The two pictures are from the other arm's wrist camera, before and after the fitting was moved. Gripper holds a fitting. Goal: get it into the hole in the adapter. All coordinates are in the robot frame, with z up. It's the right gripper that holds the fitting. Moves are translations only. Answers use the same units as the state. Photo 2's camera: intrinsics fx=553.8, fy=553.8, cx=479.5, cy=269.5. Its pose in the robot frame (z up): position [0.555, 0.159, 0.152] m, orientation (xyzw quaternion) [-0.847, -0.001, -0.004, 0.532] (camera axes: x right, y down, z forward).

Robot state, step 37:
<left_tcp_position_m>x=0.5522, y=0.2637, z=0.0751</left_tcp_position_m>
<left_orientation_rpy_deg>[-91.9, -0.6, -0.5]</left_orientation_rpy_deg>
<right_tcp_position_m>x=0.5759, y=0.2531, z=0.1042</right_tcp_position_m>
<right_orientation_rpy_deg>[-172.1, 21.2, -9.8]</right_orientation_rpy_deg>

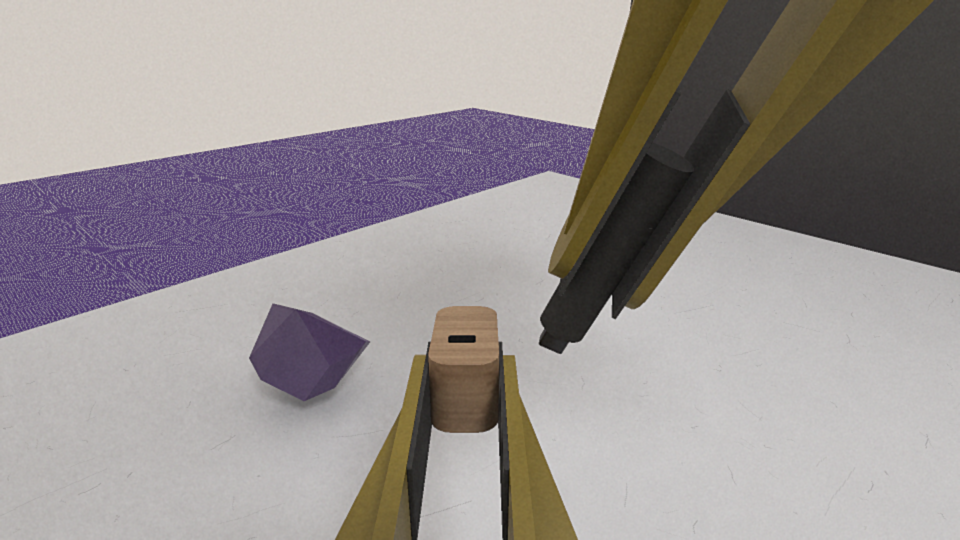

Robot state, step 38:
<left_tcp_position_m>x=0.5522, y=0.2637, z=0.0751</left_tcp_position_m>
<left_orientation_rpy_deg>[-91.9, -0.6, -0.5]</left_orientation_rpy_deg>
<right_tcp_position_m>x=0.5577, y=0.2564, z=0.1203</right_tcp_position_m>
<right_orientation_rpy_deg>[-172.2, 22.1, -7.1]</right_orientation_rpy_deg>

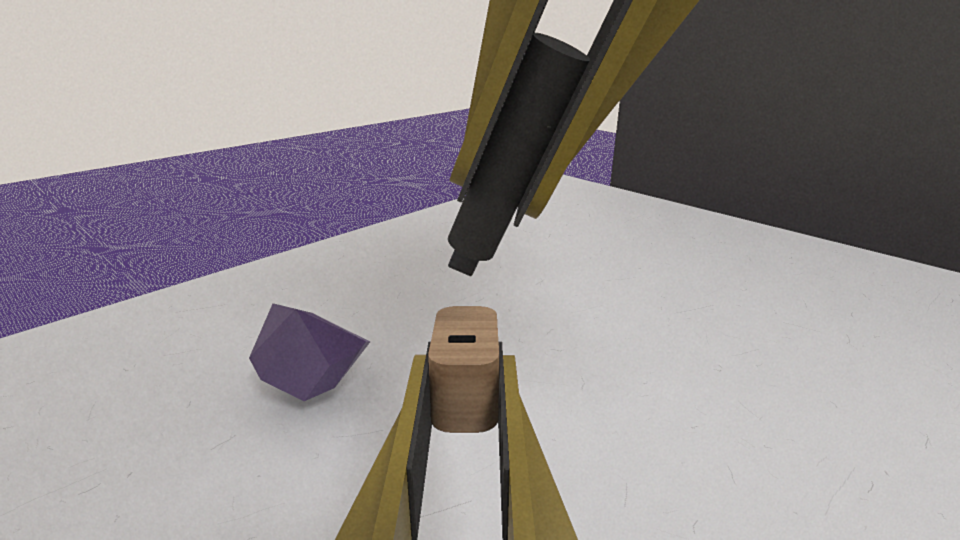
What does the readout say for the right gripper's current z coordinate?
0.1203 m

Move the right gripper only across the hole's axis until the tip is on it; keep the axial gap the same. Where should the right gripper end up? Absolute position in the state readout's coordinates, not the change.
x=0.5576, y=0.2611, z=0.1198
